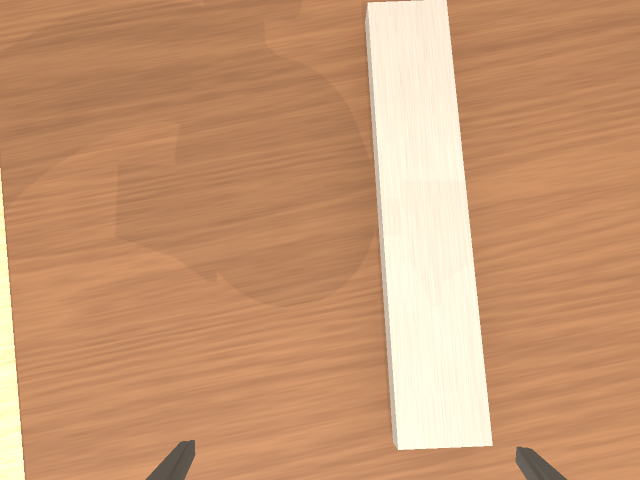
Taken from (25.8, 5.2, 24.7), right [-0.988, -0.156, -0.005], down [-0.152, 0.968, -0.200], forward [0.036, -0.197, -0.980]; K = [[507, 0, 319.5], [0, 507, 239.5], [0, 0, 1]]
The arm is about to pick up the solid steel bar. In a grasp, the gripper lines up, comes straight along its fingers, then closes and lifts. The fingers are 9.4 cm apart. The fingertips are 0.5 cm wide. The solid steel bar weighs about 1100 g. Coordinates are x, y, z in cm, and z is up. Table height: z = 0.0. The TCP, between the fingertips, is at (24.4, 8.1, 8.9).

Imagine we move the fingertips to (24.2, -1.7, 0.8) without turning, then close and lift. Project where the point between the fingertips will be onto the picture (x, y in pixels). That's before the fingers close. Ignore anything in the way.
(379, 206)

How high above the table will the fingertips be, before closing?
0.8 cm

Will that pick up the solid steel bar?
Yes
